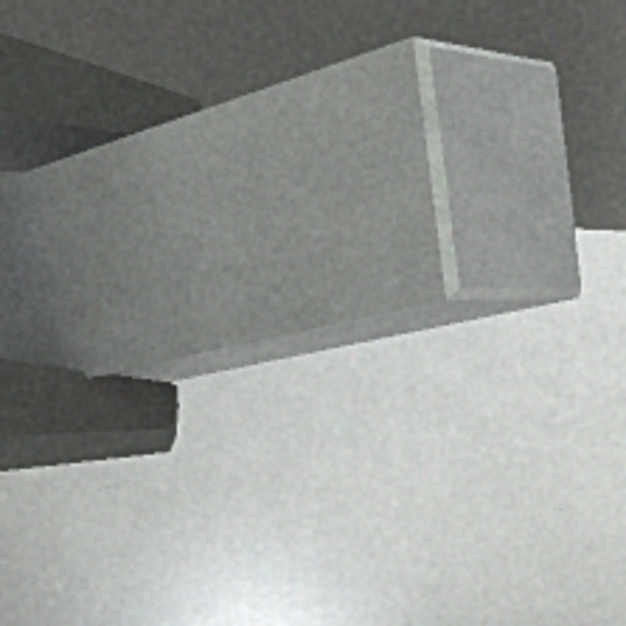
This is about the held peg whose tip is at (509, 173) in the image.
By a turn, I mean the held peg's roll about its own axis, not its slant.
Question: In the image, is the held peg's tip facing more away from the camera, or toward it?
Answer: Toward
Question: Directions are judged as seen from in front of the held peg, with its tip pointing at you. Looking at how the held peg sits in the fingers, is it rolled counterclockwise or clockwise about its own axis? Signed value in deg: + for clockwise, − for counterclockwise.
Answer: -19.4
